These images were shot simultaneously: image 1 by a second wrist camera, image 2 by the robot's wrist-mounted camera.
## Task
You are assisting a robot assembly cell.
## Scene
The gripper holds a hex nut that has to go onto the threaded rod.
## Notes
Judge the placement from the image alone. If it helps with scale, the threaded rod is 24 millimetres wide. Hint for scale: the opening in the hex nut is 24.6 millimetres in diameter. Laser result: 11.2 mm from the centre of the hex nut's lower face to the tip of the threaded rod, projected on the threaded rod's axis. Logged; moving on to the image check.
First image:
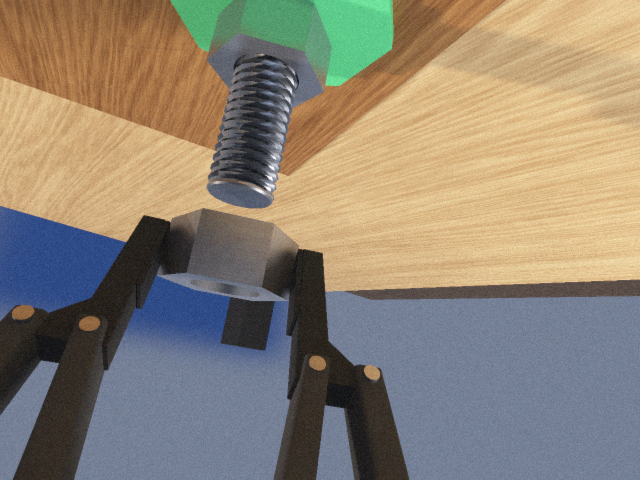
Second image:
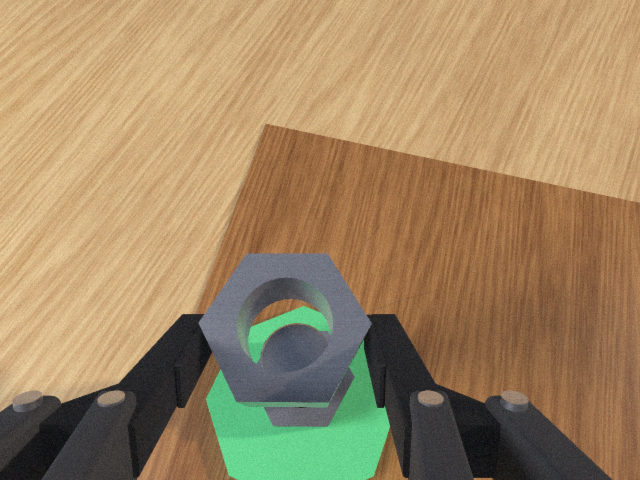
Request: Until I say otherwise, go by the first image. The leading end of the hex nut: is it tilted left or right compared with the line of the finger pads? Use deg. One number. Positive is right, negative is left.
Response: 0
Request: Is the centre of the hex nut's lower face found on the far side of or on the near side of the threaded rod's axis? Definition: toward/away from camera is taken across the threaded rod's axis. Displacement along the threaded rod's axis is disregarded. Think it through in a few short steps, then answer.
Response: Leading end at [237, 231], threaded rod at [239, 196]
Gap along the axis ≈ 11.2 mm
Pushed straight on, it lands at [243, 201]
Its miss has a component of 3.5 px to the far side
Scale that way ≈ 0.93 px/mm
Offset = 3.5 / 0.93 = 3.8 mm
Answer: Far side
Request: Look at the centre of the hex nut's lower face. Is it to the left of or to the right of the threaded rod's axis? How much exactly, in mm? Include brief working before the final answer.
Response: Leading end at [237, 231], threaded rod at [239, 196]
Gap along the axis ≈ 11.2 mm
Pushed straight on, it lands at [243, 201]
Its miss has a component of 5.1 px right
Scale that way ≈ 2.92 px/mm
Offset = 5.1 / 2.92 = 1.7 mm
Answer: 1.7 mm right
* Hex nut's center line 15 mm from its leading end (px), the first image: [227, 273]
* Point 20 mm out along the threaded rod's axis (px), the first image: [227, 252]
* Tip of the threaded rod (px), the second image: [296, 358]
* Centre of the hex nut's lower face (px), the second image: [289, 338]
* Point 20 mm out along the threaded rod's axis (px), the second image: [293, 346]
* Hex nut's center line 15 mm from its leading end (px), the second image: [286, 327]
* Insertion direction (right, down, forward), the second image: [0.00, 0.38, 0.92]
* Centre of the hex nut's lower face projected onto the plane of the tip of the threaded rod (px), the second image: [291, 345]
